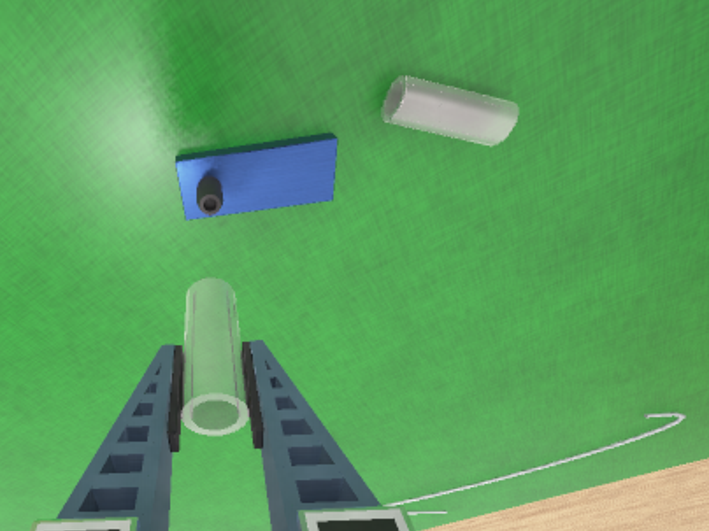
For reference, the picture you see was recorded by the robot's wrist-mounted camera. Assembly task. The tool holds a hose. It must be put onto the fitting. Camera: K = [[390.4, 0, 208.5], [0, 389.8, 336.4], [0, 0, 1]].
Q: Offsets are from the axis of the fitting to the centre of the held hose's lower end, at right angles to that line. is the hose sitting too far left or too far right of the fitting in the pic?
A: too far left

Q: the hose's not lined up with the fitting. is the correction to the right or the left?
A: to the right

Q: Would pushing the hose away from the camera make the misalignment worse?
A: Yes
